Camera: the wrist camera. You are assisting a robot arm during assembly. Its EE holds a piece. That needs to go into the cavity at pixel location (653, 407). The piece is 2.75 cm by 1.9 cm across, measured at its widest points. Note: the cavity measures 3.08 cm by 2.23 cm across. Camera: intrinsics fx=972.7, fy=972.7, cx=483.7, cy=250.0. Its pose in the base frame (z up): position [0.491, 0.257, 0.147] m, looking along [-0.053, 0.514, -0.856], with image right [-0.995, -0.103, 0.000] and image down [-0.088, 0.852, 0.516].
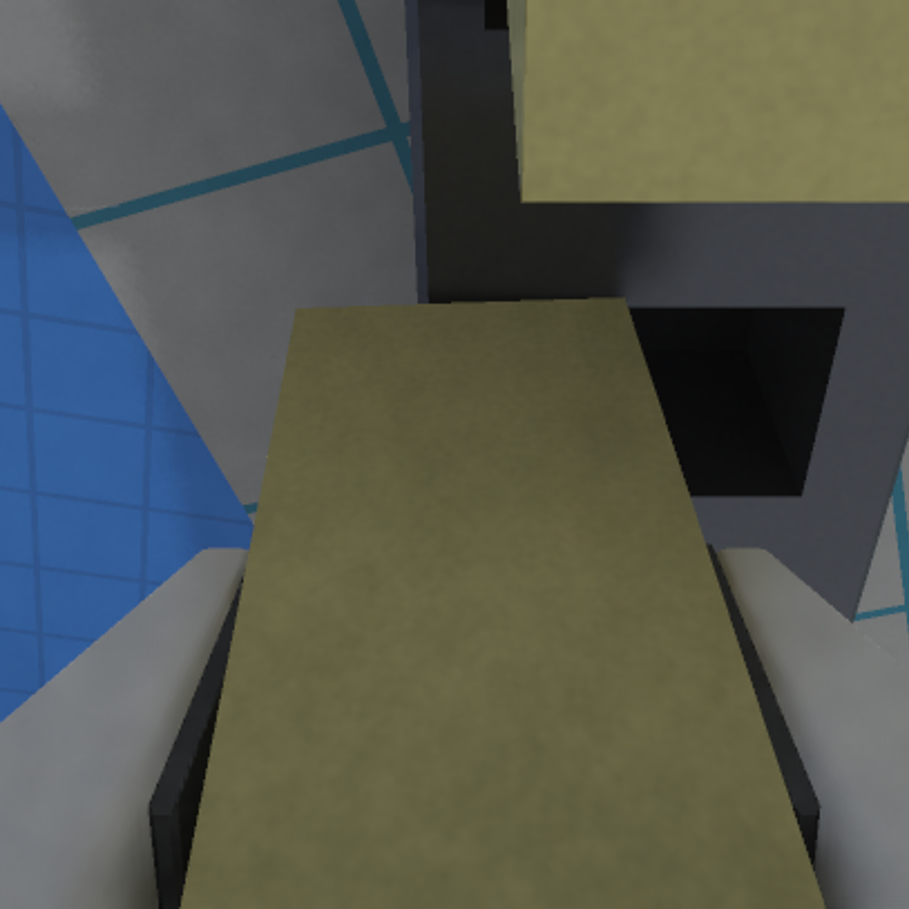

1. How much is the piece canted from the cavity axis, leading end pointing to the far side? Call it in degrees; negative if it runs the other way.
0
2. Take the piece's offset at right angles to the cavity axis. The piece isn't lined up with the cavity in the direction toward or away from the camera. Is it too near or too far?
Too near
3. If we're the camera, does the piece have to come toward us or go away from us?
away from us
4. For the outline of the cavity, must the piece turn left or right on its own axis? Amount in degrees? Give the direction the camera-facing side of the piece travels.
0°
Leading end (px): (462, 391)
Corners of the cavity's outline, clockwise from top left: (484, 306), (846, 306), (801, 496), (484, 496)
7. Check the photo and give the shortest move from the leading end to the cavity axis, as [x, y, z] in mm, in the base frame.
[-17.5, 1.0, 0.0]
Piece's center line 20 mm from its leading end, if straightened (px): (457, 571)
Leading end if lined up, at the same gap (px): (655, 415)
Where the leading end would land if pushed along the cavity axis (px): (463, 384)
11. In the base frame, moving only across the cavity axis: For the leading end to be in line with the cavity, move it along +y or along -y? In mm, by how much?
+y, 1.0 mm
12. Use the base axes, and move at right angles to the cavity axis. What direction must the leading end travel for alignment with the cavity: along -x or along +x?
-x
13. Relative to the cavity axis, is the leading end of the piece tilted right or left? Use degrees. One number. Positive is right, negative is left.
-3
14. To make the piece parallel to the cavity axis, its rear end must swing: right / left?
Left
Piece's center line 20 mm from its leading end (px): (473, 569)
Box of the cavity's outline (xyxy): [484, 306, 846, 496]
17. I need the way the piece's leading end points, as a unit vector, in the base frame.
[0.06, 0.01, -1.00]
